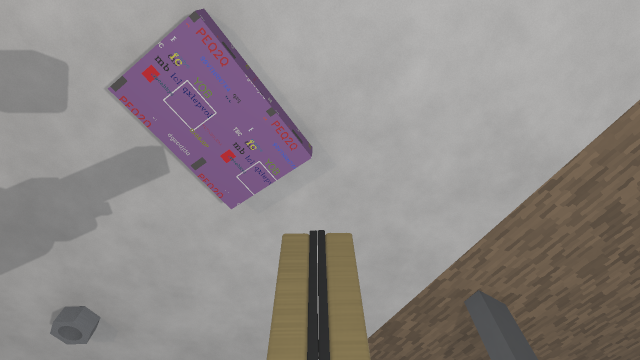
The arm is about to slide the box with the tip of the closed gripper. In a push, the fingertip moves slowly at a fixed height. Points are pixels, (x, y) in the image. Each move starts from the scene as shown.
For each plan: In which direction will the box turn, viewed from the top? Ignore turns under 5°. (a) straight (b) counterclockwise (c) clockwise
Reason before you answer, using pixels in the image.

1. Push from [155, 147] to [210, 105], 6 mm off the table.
Center of mass: [219, 120]
Looking along the push, its line passes 12 mm left of the center of mass.
Pushing on the left turns it clockwise.
Answer: c

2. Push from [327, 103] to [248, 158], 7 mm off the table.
Center of mass: [219, 120]
Looking along the push, its line passes 39 mm left of the center of mass.
Pushing on the left turns it clockwise.
Answer: c

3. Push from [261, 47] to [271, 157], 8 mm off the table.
Center of mass: [219, 120]
Looking along the push, its line passes 38 mm left of the center of mass.
Pushing on the left turns it clockwise.
Answer: c
